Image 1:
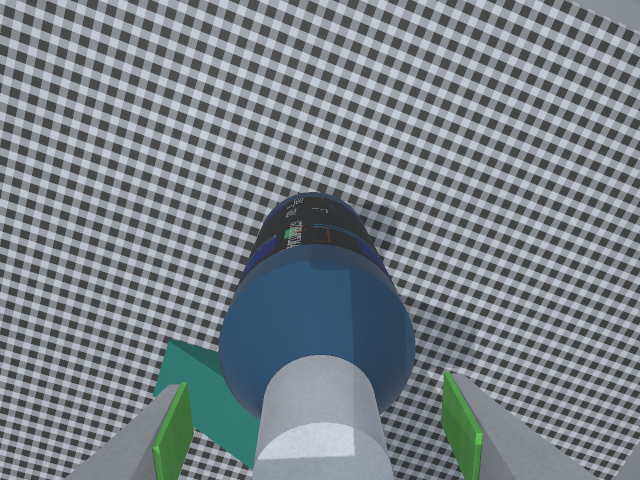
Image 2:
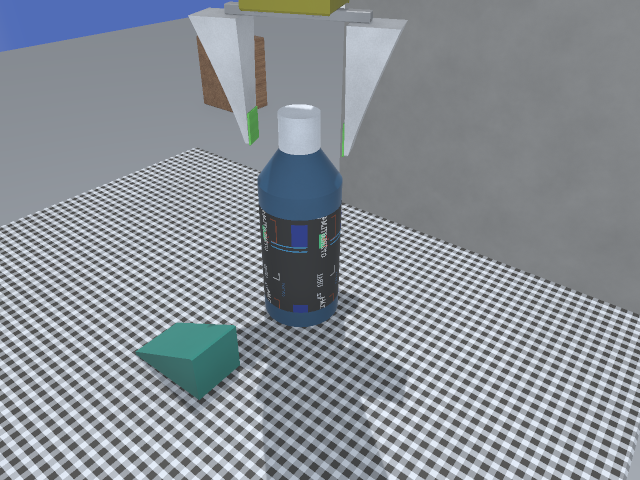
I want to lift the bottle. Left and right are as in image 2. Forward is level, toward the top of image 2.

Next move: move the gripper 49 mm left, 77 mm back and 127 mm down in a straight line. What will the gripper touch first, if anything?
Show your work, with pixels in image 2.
Path of the gripper's tip: [298, 146] to [226, 362]
Height above the table: 137 mm to 10 mm
After 27 mm, a finger hits the bottle at [334, 184].
Answer: The bottle
